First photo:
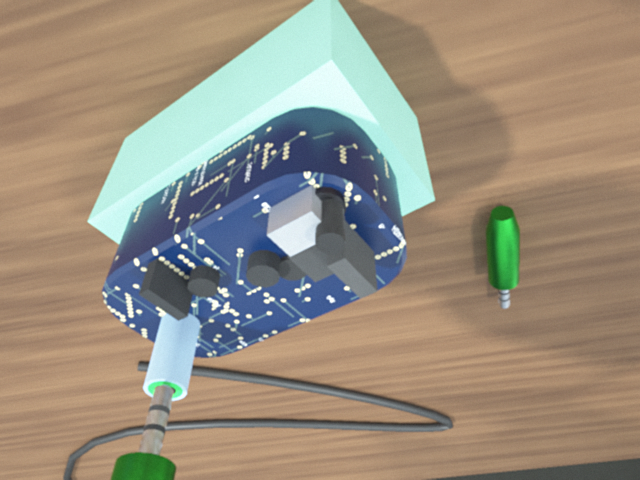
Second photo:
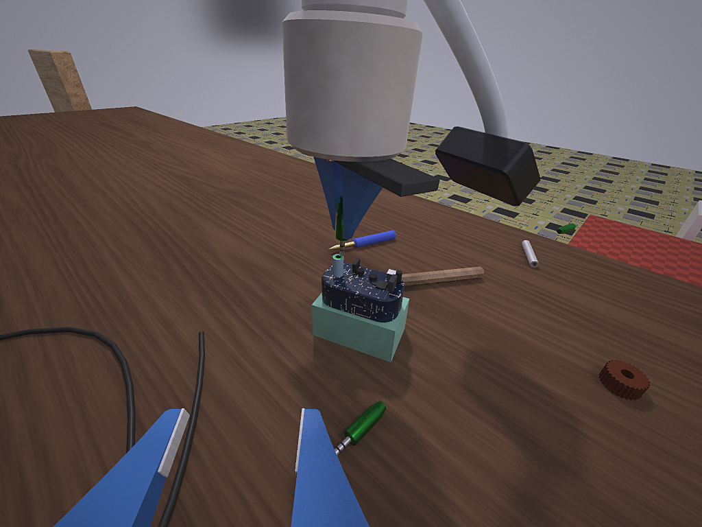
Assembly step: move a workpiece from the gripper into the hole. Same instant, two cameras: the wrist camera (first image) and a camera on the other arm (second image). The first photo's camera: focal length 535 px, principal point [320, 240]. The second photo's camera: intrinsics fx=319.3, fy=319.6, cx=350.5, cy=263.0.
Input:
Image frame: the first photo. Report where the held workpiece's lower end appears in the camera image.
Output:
[164, 388]

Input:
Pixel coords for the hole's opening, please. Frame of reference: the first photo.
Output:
[165, 390]

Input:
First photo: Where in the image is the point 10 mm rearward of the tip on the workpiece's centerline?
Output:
[151, 442]

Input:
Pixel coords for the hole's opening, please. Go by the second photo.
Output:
[338, 256]

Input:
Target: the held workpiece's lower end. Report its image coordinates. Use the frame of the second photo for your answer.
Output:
[341, 255]

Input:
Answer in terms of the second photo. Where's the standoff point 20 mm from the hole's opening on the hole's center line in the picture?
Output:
[338, 231]

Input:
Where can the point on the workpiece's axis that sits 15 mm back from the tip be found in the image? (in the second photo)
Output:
[342, 236]

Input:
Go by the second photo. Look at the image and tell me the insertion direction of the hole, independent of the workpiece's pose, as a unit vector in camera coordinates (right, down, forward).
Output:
[-0.02, 0.84, 0.55]

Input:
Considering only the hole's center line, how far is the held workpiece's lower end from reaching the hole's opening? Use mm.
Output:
1 mm

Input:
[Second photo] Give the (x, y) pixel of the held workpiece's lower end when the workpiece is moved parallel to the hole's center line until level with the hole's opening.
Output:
[341, 256]

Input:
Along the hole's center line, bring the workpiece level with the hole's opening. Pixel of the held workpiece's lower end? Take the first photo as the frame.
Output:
[166, 383]

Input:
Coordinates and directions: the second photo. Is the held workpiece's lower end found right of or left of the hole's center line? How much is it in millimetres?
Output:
Right, 2 mm

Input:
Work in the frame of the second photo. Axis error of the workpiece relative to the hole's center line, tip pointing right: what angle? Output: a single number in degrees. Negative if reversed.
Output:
-2

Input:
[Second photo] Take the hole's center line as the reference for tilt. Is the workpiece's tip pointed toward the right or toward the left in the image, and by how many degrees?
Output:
Toward the left, 2°

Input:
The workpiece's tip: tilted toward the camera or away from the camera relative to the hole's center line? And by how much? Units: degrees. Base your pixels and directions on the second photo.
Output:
Toward, 1°

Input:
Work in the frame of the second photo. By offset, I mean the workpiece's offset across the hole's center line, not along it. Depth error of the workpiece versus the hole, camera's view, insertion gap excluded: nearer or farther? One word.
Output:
farther

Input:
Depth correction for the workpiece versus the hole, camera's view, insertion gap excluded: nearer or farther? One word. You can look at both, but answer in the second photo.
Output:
nearer
